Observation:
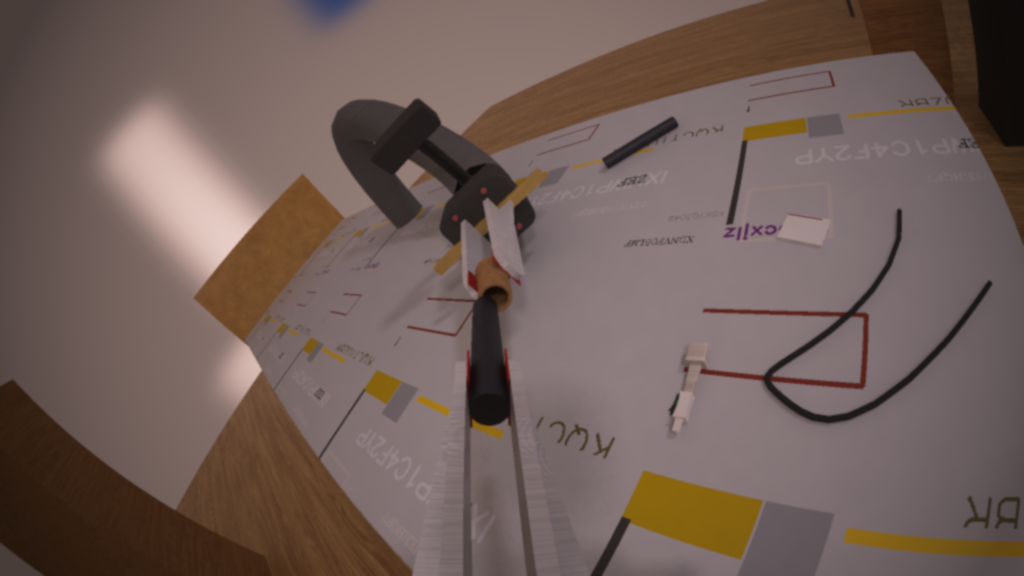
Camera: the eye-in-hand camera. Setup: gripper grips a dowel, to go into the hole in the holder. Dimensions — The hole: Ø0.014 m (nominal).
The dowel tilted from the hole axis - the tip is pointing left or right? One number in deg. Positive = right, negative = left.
0
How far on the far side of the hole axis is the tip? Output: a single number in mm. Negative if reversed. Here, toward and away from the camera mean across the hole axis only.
4.8
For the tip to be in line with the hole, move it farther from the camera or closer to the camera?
closer
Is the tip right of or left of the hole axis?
left
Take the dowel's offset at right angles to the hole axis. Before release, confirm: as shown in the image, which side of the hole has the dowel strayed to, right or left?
Left
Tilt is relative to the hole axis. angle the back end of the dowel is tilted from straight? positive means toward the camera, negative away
+8°
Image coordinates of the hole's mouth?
x=495, y=298
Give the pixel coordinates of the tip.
x=485, y=307
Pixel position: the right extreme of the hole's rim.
x=508, y=296
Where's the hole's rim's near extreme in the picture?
x=494, y=286
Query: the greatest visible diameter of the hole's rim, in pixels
26 px
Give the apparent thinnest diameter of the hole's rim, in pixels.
23 px
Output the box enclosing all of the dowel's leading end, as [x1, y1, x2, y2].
[472, 296, 497, 319]
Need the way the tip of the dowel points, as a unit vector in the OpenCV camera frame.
[-0.08, -0.32, 0.95]
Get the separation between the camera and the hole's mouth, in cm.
21.6 cm
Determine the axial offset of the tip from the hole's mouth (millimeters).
1.0 mm
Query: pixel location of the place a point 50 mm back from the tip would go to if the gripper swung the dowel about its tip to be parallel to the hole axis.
x=488, y=363
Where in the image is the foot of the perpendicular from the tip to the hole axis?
x=495, y=298
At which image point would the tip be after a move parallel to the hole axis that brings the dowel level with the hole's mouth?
x=485, y=306
